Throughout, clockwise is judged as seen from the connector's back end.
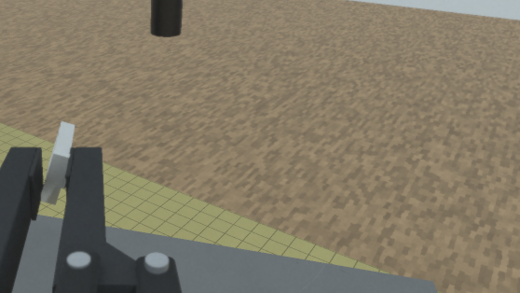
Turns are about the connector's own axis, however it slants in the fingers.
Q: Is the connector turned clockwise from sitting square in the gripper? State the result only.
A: yes
